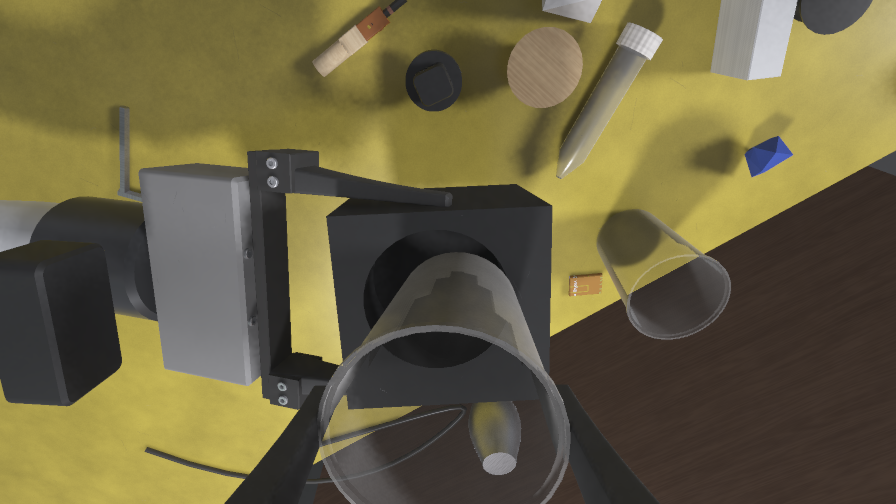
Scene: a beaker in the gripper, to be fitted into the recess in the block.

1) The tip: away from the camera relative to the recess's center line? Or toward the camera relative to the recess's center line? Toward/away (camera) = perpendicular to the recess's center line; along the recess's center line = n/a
Away
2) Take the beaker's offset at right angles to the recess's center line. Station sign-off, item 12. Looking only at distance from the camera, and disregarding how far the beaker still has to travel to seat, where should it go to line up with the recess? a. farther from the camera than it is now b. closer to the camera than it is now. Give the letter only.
b
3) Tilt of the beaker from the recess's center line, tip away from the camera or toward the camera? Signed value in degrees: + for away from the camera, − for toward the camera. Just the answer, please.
0
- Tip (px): (457, 308)
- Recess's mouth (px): (437, 301)
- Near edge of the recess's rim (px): (430, 230)
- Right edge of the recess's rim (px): (510, 295)
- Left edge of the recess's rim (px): (364, 308)
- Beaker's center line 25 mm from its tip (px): (454, 334)
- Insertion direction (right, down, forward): [-0.03, -0.27, 0.96]
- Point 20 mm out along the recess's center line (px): (437, 320)
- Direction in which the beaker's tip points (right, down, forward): [0.07, -0.28, 0.96]
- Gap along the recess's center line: 3.3 mm
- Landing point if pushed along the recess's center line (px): (457, 306)
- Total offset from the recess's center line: 8.9 mm
